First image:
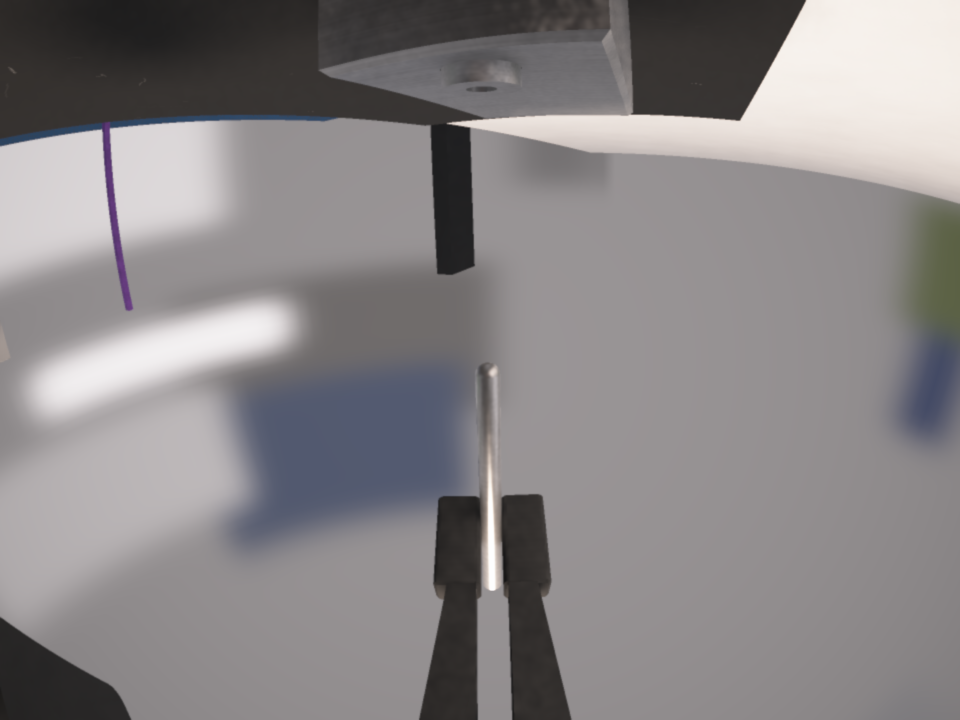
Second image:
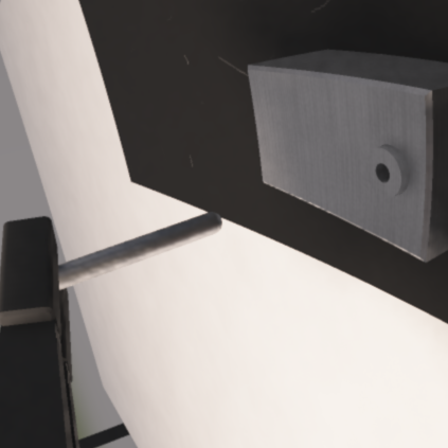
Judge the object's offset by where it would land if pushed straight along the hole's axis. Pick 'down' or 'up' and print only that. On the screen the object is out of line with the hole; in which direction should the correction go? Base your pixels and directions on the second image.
down
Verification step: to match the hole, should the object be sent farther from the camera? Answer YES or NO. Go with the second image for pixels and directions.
NO
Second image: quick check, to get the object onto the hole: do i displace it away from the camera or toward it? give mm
toward the camera, 1.8 mm
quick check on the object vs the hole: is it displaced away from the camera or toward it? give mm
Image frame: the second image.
away from the camera, 1.8 mm
